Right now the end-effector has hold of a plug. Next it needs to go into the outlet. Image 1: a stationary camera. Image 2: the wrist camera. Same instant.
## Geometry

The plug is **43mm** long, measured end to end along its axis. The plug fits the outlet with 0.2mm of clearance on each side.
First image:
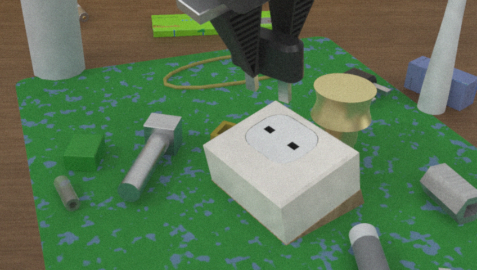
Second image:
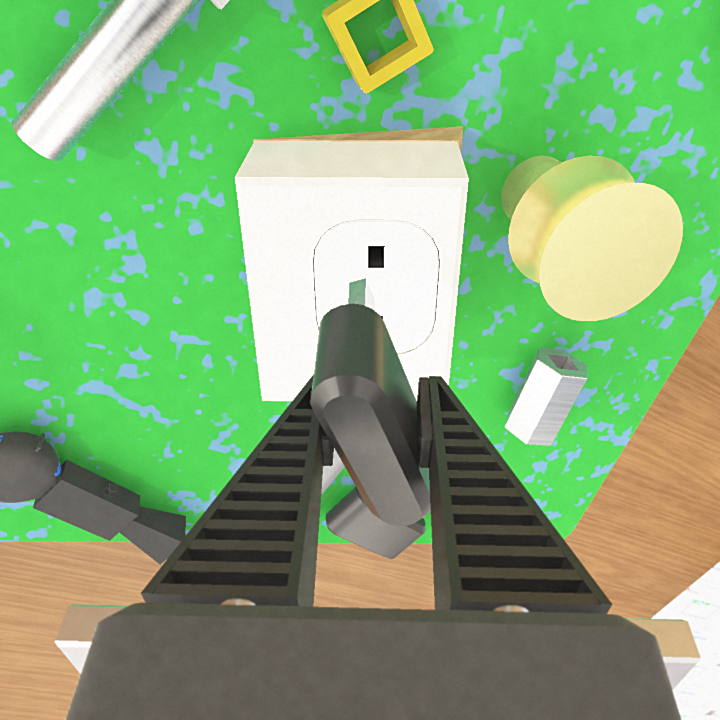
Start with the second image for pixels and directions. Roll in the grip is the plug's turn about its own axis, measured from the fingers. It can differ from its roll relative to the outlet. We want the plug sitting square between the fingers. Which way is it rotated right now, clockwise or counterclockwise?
Right now it's rotated counterclockwise, by 19°.
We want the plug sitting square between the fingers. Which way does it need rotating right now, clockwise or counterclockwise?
It needs rotating clockwise, by 19°.
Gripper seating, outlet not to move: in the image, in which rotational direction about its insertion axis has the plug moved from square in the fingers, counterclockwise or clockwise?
Counterclockwise
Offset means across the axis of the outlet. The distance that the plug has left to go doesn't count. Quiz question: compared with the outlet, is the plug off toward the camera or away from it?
Toward it
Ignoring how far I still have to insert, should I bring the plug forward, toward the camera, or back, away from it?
I should bring it back.
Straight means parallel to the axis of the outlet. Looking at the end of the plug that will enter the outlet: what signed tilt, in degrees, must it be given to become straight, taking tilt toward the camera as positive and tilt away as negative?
-6°
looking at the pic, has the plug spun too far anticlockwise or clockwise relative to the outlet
anticlockwise
